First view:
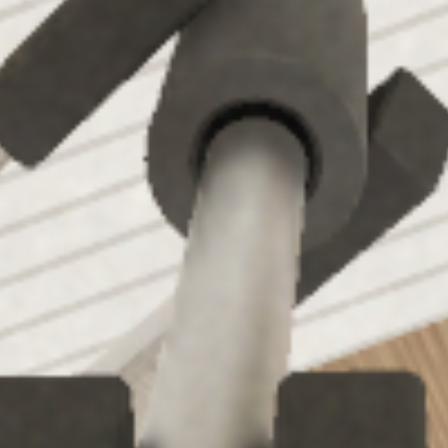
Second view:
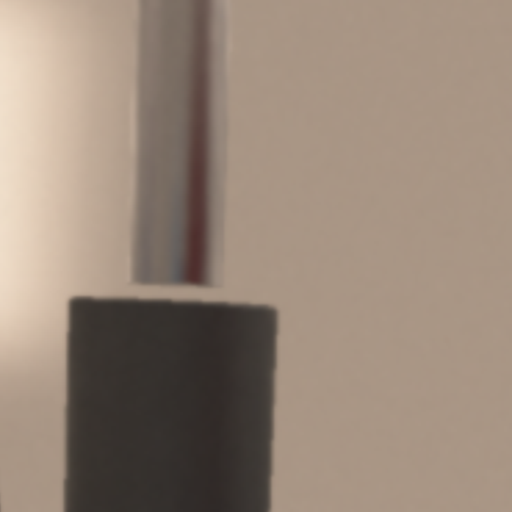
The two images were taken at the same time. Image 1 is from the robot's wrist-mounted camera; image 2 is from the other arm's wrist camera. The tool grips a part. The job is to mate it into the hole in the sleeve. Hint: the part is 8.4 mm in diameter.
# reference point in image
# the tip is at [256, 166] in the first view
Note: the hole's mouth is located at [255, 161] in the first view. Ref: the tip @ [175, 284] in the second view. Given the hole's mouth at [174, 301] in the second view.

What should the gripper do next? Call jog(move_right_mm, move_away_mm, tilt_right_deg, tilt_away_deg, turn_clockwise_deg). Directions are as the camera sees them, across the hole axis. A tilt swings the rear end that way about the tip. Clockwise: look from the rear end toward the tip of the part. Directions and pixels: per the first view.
jog(-0.1, 0.0, 0, 0, 0)
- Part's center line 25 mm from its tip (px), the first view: [239, 267]
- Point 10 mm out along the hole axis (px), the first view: [250, 198]
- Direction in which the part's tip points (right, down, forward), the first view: [-0.03, -0.37, 0.93]
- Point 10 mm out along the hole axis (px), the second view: [177, 185]
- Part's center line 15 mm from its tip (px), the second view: [180, 109]
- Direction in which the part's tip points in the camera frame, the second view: [-0.04, 0.99, 0.14]
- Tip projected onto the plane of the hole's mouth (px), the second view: [174, 301]
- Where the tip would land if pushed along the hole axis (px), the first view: [256, 161]
